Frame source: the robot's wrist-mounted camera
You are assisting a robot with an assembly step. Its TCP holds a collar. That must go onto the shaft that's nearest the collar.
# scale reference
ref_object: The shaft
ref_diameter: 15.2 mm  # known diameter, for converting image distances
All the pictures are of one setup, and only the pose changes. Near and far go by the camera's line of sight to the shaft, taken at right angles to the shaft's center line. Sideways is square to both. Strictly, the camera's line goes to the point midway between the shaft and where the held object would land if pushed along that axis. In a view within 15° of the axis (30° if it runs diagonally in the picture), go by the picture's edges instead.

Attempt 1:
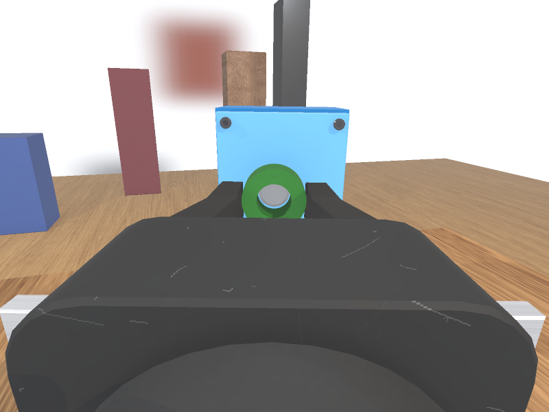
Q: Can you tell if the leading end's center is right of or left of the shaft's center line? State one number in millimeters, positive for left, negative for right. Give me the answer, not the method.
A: 0.0

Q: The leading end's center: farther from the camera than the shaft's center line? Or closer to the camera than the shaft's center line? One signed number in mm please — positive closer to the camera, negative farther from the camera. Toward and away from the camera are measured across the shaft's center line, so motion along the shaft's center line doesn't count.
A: 0.0

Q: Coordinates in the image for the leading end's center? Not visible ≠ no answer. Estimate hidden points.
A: (274, 193)

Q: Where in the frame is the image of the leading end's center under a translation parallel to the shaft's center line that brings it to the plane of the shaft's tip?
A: (274, 192)

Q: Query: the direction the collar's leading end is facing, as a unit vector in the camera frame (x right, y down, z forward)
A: [0.00, -0.32, 0.95]

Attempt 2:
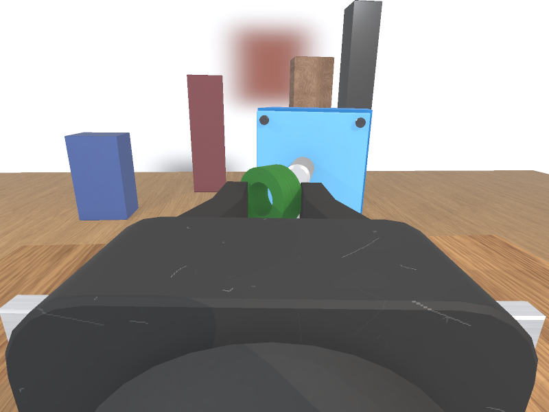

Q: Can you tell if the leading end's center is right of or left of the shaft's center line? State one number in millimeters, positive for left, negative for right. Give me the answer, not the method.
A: 3.2

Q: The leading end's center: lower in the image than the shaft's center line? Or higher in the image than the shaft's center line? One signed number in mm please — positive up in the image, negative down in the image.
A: 0.1

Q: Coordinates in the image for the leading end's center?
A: (279, 194)

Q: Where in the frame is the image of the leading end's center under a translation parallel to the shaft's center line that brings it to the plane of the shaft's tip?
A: (291, 177)

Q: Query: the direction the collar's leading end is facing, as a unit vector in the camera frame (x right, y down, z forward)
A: [0.68, -0.19, 0.71]

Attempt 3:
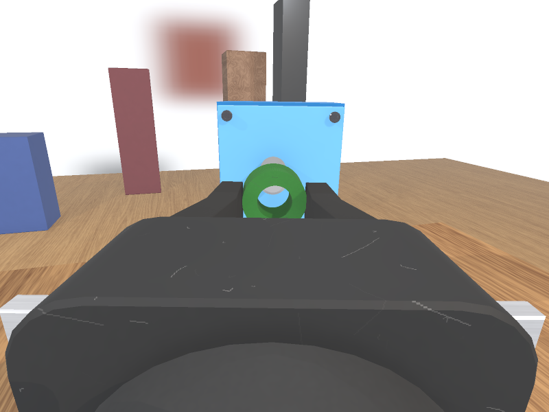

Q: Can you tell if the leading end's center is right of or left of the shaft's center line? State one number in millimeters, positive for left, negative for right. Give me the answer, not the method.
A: -0.1

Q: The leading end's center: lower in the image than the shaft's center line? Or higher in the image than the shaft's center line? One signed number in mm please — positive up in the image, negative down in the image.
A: -2.7

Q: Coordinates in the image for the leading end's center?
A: (272, 192)

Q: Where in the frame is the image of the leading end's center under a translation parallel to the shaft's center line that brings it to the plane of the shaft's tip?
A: (273, 186)

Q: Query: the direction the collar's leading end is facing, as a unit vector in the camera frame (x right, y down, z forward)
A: [-0.07, -0.38, 0.92]

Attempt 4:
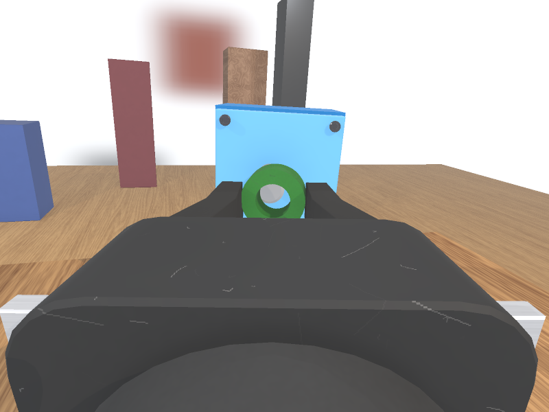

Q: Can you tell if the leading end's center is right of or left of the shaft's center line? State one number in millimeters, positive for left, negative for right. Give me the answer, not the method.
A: -3.4

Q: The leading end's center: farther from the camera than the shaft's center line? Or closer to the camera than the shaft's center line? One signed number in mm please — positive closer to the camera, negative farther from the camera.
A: 0.3

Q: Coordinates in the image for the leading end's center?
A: (276, 193)

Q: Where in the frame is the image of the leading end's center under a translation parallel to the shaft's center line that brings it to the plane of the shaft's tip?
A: (276, 189)

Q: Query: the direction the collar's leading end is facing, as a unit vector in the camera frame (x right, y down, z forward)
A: [0.12, -0.31, 0.94]

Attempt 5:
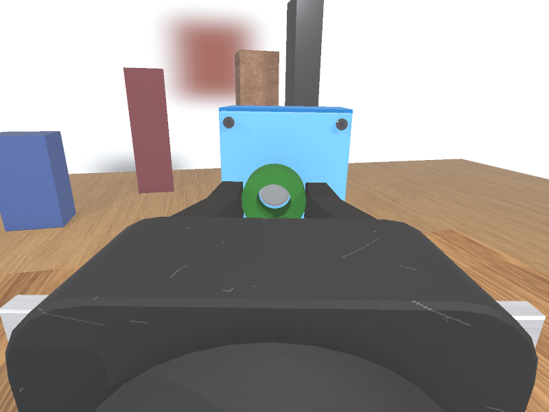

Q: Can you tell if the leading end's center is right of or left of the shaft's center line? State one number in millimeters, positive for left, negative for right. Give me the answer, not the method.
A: -0.1

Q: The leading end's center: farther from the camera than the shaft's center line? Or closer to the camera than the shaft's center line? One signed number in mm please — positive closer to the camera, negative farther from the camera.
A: 0.1

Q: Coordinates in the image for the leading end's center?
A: (274, 193)

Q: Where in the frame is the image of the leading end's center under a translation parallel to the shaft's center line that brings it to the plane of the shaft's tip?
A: (274, 192)

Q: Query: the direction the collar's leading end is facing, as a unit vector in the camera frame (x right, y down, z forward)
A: [0.04, -0.32, 0.95]

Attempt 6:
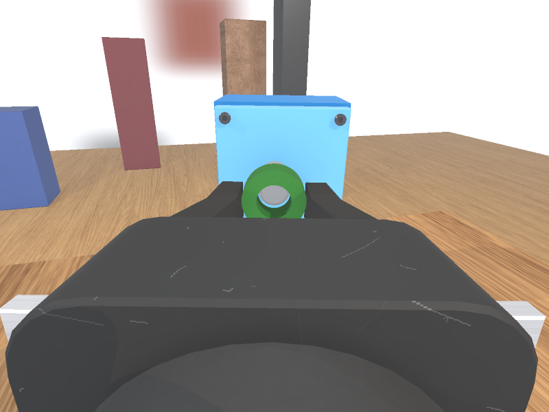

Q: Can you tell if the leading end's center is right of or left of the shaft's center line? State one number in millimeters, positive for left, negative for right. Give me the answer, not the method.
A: 0.0

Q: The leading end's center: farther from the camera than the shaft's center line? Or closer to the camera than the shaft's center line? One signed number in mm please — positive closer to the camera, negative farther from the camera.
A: 0.0

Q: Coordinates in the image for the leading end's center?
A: (274, 192)

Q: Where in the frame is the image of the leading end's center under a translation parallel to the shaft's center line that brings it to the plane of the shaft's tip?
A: (274, 192)

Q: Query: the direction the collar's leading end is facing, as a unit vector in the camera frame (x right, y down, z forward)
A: [0.00, -0.36, 0.93]

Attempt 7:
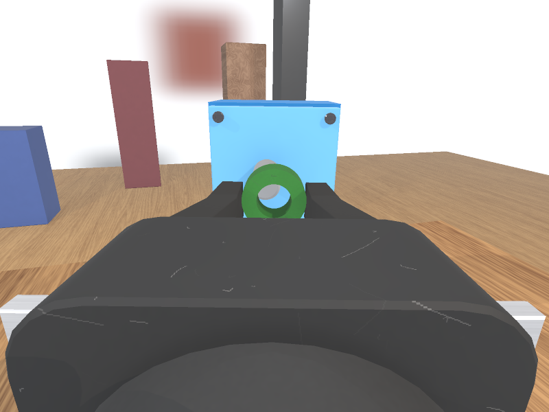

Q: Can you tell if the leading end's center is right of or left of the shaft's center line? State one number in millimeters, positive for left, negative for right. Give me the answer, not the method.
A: -4.6

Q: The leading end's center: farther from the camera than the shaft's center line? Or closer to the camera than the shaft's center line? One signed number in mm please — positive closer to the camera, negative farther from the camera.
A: -1.8

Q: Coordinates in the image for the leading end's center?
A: (274, 193)

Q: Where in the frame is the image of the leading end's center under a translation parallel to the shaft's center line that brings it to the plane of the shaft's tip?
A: (274, 190)

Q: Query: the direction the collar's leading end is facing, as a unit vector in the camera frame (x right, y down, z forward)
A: [0.00, -0.32, 0.95]

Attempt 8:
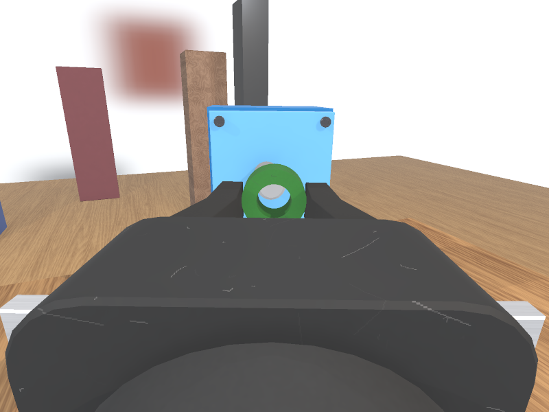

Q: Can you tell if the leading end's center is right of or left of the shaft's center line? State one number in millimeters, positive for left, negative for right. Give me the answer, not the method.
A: 0.1

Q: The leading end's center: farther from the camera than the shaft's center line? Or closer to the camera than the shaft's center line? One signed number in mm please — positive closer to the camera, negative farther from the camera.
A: -0.2

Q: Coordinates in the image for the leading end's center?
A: (274, 193)

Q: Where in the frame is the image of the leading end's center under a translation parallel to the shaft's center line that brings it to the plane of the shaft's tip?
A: (271, 186)

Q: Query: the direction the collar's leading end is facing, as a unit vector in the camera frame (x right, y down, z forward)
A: [0.00, -0.32, 0.95]
